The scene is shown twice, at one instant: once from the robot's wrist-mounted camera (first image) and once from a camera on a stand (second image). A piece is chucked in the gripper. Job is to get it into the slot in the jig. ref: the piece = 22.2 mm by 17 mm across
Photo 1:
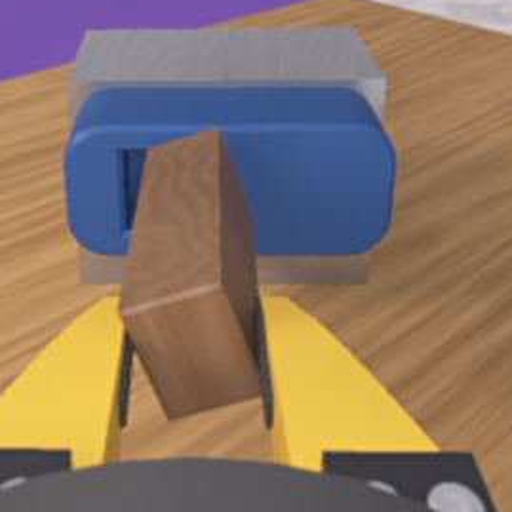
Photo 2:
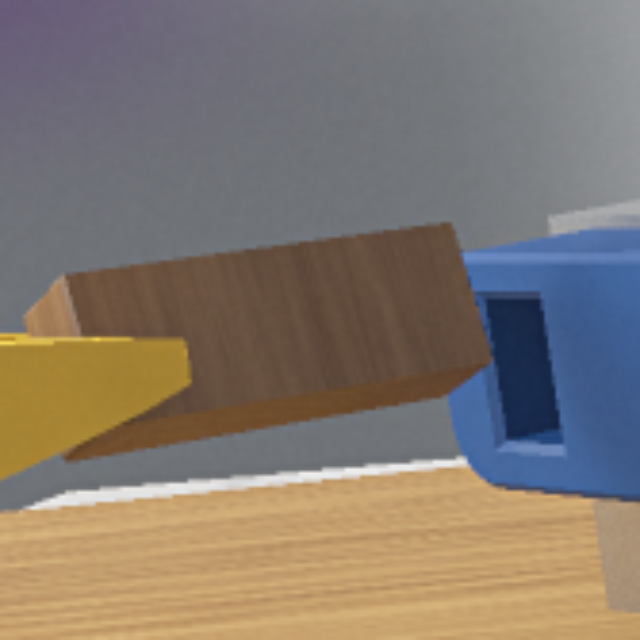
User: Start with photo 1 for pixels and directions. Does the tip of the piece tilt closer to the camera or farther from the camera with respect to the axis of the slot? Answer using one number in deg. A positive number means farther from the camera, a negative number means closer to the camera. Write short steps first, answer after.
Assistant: If it were straight, the piece would be seen about 29° from end-on
It's seen about 27° from end-on
Its back end leans 29 - 27 = 2° closer to the camera, so its tip points farther from the camera
=> 2

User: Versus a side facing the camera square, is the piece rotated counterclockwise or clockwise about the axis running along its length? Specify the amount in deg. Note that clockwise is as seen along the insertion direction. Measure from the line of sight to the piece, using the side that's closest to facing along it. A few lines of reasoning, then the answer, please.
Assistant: Across its tip, its midline runs from (168,188) to (232,168)
Square to the camera, that would run from (166,177) to (234,180)
So it's rolled about 22° counterclockwise
=> 22 degrees counterclockwise

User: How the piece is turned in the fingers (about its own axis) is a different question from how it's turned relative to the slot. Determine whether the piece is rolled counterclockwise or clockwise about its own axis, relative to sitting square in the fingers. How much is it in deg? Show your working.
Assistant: Across its tip, its midline runs from (168,188) to (232,168)
Square in the fingers, that would run from (166,178) to (234,179)
So it's rolled about 20° counterclockwise
=> 20 degrees counterclockwise

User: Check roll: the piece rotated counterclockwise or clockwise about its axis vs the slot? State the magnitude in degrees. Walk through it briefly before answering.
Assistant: Across its tip, its midline runs from (168,188) to (232,168)
Matched to the slot, that would run from (166,178) to (234,179)
So it's rolled about 20° counterclockwise
=> 20 degrees counterclockwise

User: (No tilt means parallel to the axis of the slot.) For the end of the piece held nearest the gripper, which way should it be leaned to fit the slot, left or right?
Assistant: right

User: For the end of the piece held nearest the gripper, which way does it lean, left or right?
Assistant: left

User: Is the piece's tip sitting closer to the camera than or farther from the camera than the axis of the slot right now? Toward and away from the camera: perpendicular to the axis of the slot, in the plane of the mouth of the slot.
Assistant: Closer

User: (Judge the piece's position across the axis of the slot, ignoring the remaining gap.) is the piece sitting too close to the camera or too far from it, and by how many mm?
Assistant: too close to the camera, 13.4 mm

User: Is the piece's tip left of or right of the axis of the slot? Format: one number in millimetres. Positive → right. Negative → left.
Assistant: 9.9

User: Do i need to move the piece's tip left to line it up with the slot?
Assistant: Yes
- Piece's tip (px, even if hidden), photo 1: (199,178)
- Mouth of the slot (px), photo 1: (158,194)
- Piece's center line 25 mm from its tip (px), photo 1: (197,236)
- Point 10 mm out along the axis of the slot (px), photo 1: (157,215)
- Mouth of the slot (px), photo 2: (517,373)
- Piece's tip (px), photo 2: (452,309)
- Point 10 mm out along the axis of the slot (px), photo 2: (462,385)
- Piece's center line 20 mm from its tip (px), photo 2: (330,328)
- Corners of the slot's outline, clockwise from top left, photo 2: (476,299), (536,300), (559,447), (499,442)
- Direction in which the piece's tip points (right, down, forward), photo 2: [0.76, -0.16, 0.63]
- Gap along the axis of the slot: 15.5 mm
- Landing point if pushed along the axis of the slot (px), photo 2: (540,291)
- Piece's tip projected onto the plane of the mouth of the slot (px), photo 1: (199,148)

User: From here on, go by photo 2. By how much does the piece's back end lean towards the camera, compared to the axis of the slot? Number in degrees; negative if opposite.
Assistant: -1
